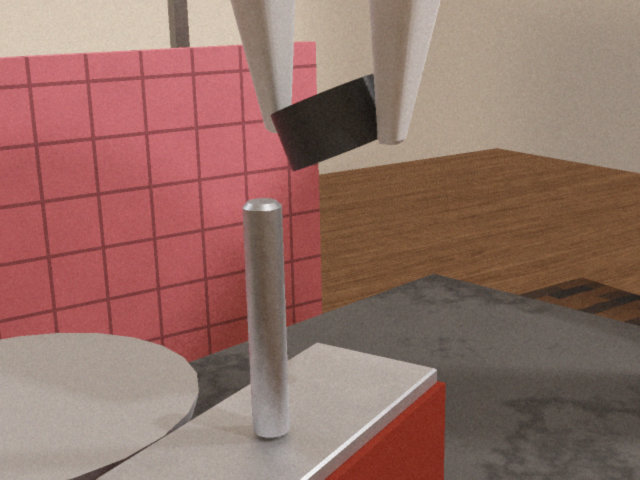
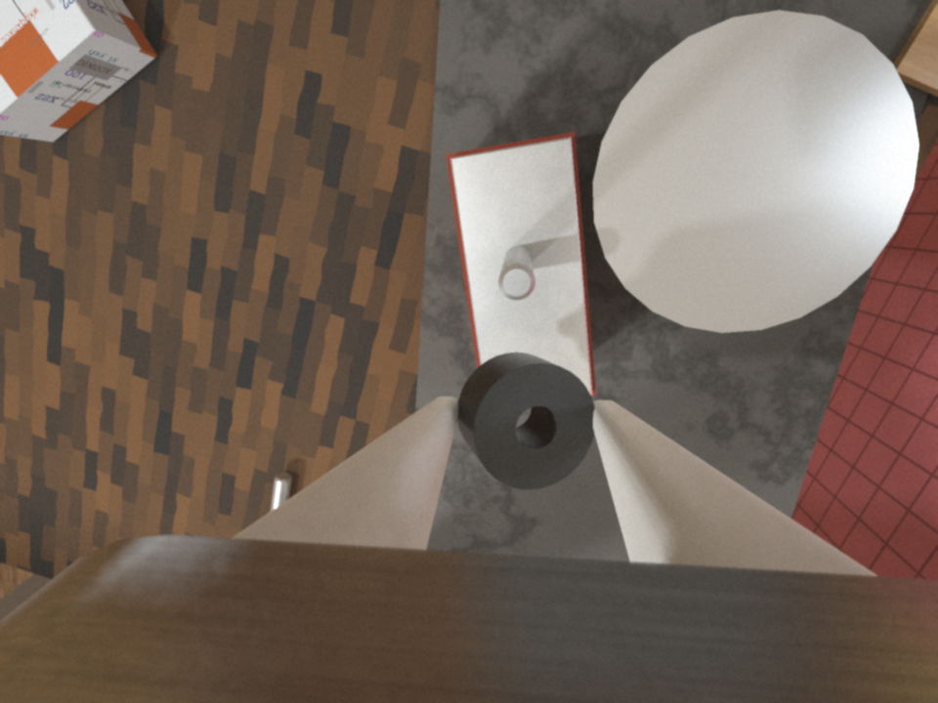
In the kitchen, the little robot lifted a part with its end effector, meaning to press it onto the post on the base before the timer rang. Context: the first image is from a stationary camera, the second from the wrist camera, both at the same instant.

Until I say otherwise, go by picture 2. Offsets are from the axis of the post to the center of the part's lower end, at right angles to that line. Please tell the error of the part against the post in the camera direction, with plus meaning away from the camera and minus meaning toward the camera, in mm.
+34.7 mm
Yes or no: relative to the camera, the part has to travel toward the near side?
Yes
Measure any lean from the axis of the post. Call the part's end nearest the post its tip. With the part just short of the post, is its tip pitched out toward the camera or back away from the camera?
Back away from the camera
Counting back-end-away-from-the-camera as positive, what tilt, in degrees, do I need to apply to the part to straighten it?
7 degrees
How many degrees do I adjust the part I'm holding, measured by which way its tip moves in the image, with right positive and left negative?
21°
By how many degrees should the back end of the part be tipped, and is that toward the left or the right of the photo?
21°, toward the left.
